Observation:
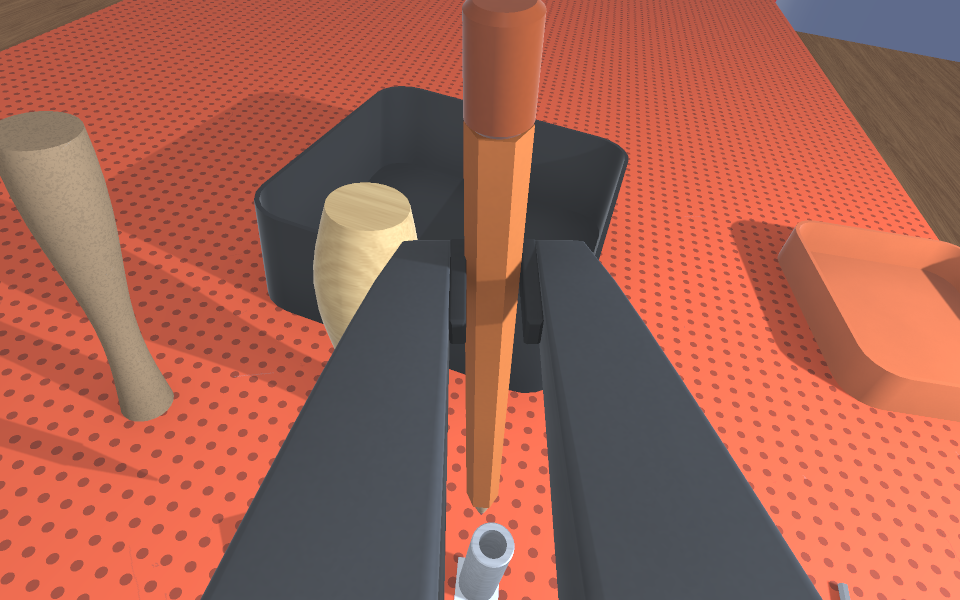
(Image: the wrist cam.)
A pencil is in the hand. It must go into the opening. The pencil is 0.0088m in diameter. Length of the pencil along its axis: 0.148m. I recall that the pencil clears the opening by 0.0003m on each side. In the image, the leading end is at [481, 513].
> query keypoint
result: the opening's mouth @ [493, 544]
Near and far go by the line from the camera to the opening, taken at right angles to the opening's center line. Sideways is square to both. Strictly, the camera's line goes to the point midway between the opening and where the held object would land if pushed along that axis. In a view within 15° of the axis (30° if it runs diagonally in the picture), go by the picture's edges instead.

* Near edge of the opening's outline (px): [488, 557]
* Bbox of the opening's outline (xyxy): [479, 529, 506, 558]
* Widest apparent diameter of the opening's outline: 29 px
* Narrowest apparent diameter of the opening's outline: 27 px
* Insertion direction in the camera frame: [-0.11, 0.67, 0.73]
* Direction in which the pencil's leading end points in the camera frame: [0.00, 0.65, 0.76]
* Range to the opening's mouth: 21.0 cm
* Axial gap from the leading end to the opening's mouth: 26.7 mm
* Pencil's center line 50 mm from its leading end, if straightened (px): [508, 429]
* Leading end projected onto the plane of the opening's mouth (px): [471, 545]
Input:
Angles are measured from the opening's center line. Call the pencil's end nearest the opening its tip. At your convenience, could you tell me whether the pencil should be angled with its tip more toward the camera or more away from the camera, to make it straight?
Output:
Toward
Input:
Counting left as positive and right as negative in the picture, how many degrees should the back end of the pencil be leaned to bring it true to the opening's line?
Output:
-5°
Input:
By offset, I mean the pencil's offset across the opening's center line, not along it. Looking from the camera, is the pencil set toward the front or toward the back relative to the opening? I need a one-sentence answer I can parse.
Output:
It is set toward the front.
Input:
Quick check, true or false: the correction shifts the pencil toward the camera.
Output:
False
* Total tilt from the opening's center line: 7°
